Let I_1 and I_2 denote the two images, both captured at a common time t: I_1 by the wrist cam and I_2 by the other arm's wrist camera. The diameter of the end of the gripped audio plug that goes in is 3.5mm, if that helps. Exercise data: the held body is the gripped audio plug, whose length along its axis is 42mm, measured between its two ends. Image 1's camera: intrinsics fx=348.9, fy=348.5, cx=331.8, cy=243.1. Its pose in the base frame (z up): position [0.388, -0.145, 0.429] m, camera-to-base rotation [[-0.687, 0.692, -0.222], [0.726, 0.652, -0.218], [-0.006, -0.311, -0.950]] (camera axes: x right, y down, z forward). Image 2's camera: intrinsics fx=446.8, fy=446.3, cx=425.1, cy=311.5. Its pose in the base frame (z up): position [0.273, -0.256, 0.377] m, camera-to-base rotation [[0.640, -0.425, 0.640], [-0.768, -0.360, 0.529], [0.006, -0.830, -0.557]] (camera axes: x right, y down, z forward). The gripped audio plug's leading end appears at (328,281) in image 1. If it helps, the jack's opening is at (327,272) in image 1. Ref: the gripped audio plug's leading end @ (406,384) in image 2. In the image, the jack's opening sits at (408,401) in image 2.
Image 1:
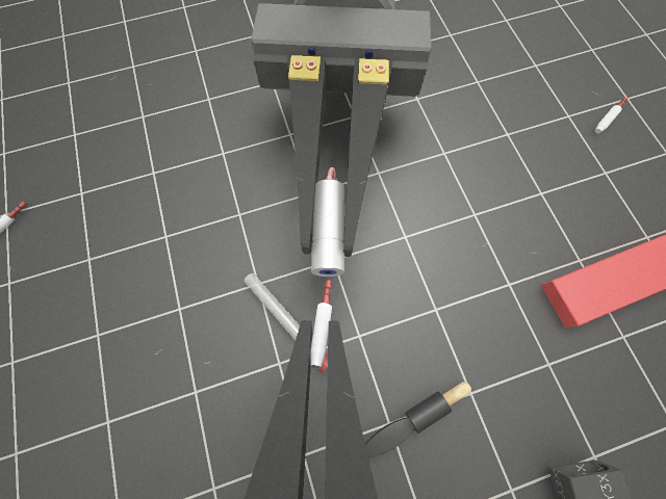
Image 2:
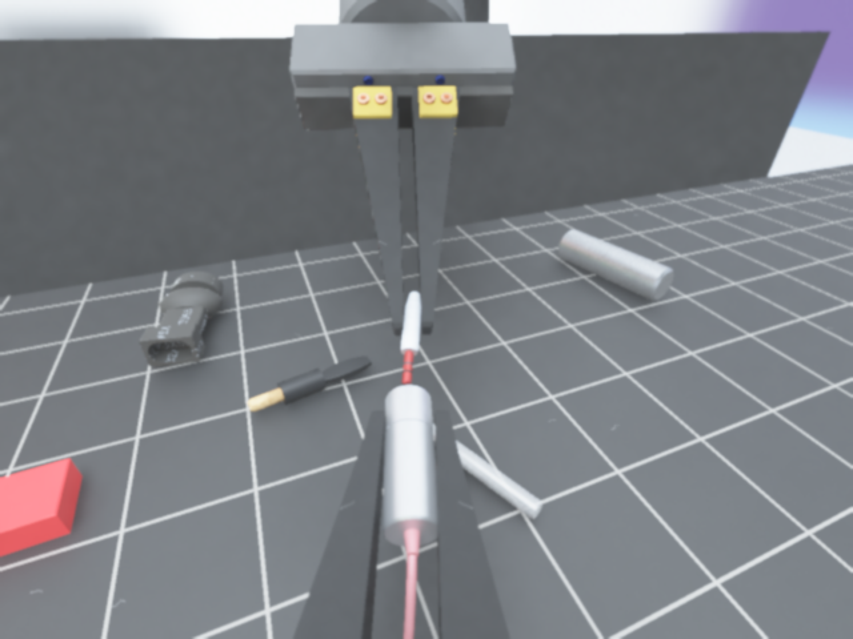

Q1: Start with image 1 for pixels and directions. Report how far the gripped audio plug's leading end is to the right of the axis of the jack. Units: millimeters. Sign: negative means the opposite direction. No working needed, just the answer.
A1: 0.5

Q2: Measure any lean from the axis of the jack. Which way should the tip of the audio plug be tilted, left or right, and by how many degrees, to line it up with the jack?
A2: Left, 6.5 degrees

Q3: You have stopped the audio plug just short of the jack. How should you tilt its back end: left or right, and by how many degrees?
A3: Right, 6.5°

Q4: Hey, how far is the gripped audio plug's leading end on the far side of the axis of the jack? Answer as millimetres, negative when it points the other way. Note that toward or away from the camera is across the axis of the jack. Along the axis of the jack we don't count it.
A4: -3.4

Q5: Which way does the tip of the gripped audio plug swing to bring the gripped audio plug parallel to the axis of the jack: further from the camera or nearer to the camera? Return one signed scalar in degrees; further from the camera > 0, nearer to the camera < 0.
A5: -18.1

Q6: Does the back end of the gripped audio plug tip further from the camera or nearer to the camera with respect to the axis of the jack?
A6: nearer
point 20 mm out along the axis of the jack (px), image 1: (327,312)
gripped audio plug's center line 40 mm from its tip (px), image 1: (316,361)
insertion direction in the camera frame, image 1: [0.01, -0.93, 0.35]
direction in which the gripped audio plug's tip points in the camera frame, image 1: [0.12, -0.77, 0.62]
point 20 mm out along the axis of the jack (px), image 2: (407,364)
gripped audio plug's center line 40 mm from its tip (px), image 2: (414,299)
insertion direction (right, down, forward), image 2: [0.05, 0.59, -0.80]
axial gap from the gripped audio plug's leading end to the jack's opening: 5.6 mm
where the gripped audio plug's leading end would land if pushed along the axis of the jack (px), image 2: (406,395)
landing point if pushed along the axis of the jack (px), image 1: (328,270)

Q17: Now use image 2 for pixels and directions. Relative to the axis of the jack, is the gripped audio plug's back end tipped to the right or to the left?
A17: right
